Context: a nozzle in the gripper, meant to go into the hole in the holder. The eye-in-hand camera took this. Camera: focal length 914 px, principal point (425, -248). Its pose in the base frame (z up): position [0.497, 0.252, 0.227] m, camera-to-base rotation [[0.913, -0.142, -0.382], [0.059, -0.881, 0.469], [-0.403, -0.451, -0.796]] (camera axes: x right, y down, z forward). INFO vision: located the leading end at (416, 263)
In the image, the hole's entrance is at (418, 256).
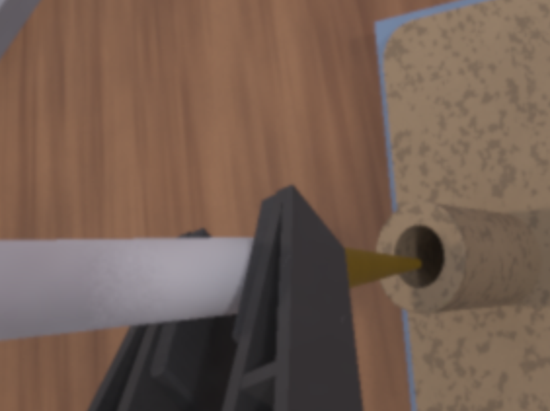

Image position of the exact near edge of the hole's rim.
(444, 256)
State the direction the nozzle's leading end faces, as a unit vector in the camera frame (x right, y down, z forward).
[0.48, 0.41, 0.78]
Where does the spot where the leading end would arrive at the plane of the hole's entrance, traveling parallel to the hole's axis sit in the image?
(421, 263)
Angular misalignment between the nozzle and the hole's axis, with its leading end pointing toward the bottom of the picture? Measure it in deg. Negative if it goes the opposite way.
-1.9
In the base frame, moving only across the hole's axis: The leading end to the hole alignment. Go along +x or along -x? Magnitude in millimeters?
-x, 1 mm
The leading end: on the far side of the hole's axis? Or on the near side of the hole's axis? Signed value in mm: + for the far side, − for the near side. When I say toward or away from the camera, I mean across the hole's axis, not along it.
0
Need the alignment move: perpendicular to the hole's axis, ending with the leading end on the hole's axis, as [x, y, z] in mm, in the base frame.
[-0.5, 1.1, 0.0]
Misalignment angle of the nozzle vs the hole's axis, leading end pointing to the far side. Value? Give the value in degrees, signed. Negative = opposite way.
-4.9
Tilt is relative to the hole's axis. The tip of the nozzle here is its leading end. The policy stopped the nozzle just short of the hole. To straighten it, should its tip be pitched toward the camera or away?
Its tip should be pitched away from the camera.
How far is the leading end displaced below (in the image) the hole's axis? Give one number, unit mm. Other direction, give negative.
1
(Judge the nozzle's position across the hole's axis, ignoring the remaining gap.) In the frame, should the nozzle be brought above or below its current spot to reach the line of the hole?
Above
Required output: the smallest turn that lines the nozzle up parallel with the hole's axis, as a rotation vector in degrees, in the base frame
[-2, 5, 0]
